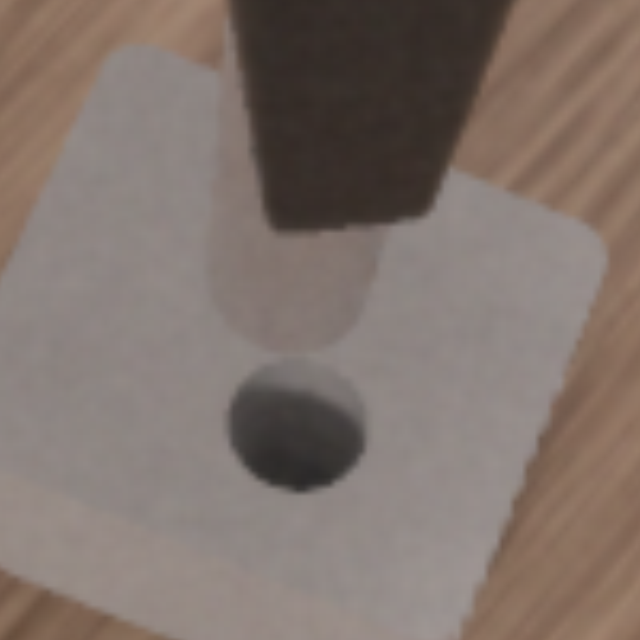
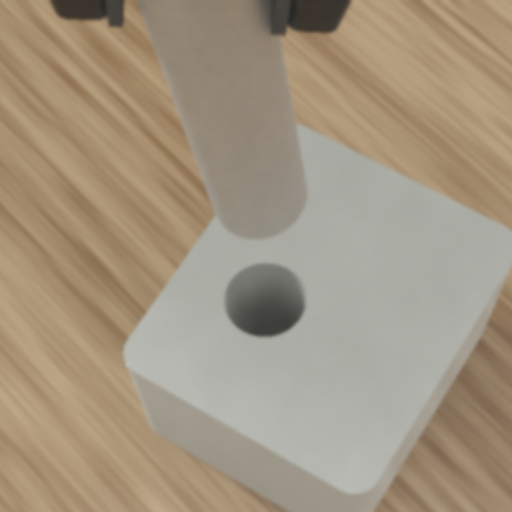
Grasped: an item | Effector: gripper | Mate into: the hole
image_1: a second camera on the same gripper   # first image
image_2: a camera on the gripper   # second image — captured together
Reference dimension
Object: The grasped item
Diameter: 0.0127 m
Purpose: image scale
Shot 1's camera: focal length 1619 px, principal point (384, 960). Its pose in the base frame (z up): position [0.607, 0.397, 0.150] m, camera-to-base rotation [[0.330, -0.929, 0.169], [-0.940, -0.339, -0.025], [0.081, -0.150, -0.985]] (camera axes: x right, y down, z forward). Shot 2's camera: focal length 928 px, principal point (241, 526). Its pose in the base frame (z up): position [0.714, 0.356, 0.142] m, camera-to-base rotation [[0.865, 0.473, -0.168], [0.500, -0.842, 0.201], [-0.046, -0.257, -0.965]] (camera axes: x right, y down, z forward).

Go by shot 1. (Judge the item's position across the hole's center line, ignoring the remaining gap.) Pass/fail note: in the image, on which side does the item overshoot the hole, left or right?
Left

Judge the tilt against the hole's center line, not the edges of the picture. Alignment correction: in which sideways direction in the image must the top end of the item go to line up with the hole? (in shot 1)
Left

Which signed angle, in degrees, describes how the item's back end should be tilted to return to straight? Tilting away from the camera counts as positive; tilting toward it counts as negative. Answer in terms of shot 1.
+6.4°

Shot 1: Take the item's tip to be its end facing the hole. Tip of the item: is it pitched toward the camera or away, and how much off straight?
Away, 6.4°
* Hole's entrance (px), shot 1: (298, 424)
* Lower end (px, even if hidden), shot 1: (287, 279)
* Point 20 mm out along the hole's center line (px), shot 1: (305, 306)
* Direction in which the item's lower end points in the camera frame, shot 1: [-0.15, 0.03, 0.99]
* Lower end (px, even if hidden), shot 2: (261, 199)
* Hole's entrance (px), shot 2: (265, 299)
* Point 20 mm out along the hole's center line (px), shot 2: (262, 227)
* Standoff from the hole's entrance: 24.2 mm
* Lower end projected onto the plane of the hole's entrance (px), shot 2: (264, 290)
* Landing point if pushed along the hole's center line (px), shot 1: (281, 427)
